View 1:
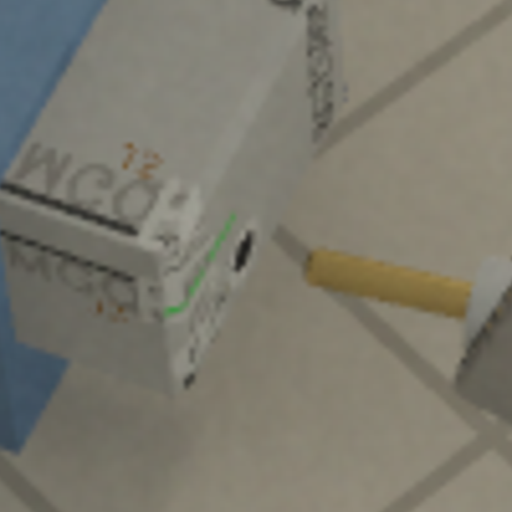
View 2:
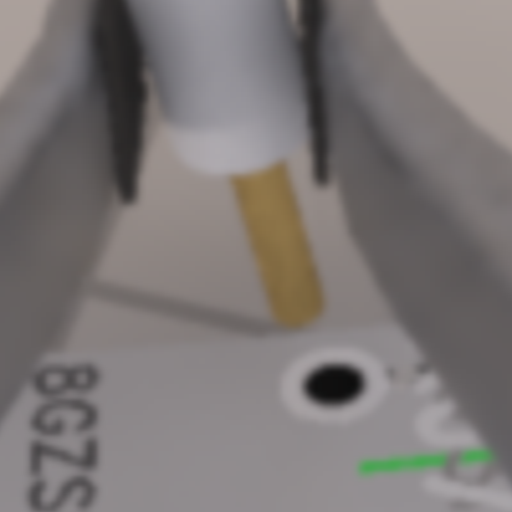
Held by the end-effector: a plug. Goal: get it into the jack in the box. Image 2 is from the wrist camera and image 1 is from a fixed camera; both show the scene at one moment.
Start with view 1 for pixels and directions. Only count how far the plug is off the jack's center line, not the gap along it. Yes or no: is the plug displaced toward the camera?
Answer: No

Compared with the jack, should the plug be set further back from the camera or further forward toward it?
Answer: Further forward
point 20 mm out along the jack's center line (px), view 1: (422, 315)
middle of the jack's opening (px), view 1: (243, 252)
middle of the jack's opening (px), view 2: (334, 384)
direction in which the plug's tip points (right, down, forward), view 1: [-0.97, -0.22, 0.10]
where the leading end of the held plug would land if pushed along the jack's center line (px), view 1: (251, 245)

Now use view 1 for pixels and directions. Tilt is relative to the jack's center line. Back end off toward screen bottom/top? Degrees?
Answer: Toward screen top, 6°
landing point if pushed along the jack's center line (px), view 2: (307, 375)
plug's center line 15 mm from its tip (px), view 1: (448, 296)

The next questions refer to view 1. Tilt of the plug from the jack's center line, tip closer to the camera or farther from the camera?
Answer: closer

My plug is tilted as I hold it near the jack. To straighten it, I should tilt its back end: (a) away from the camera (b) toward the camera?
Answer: b
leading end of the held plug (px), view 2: (300, 313)
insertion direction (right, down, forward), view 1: [-0.93, -0.32, 0.17]
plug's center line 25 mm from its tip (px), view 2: (221, 45)
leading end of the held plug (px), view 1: (307, 264)
